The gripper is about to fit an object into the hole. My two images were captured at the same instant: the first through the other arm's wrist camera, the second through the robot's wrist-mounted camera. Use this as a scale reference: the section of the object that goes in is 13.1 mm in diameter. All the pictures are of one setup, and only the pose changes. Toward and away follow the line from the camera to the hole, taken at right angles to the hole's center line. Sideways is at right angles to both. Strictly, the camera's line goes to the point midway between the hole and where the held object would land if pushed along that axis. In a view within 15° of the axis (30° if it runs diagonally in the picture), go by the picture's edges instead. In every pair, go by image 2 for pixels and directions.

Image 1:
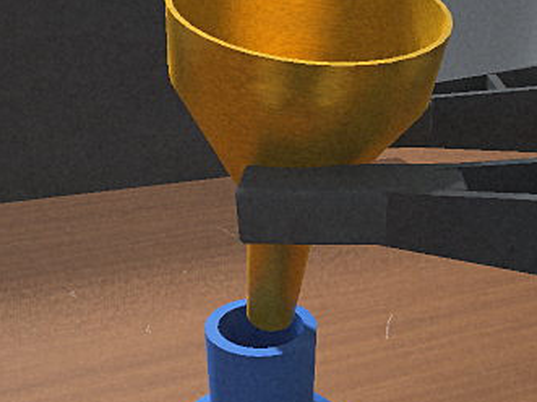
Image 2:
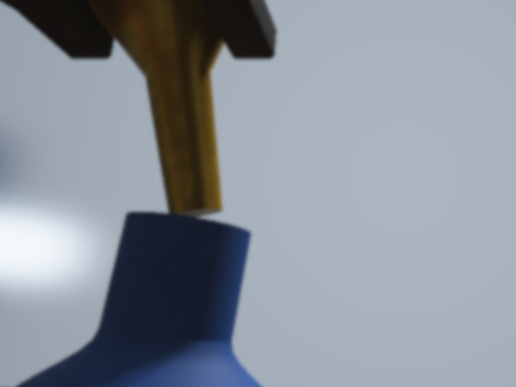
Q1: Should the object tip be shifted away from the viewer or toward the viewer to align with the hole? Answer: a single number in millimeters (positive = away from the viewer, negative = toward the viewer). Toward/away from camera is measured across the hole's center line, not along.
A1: +2.4
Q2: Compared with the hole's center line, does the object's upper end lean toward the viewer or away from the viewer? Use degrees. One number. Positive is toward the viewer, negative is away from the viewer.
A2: +0.2
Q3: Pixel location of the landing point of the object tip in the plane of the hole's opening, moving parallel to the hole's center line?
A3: (194, 223)

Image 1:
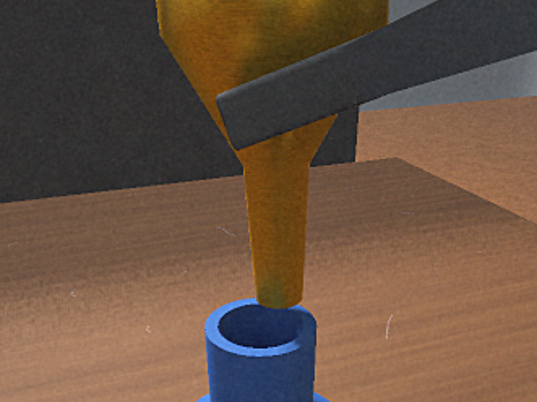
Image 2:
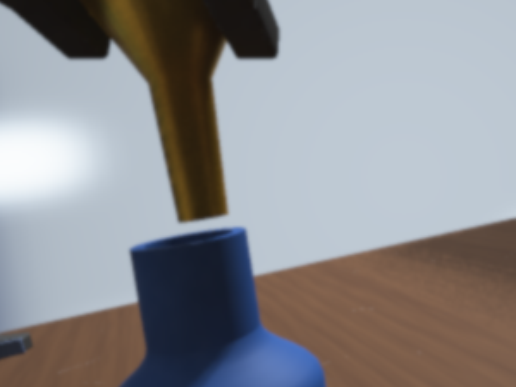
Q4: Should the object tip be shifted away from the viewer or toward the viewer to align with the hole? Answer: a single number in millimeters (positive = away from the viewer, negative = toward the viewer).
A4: +5.3
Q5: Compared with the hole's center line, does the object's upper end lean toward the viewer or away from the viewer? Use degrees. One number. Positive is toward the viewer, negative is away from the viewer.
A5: -1.6
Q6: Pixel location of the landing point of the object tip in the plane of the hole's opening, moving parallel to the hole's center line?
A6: (206, 237)

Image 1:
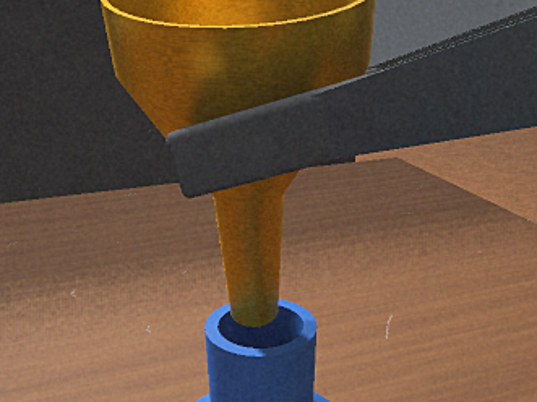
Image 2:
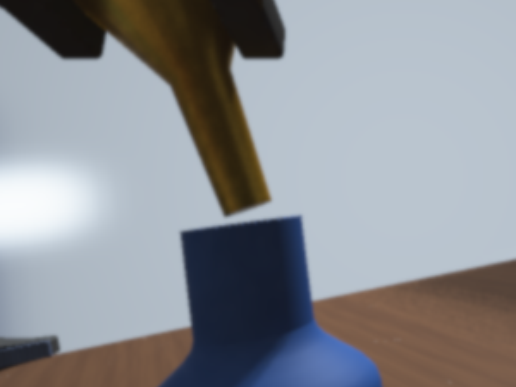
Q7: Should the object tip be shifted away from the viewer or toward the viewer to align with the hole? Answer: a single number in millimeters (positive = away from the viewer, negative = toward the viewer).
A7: -1.1
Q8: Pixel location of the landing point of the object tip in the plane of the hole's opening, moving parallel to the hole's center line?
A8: (250, 222)
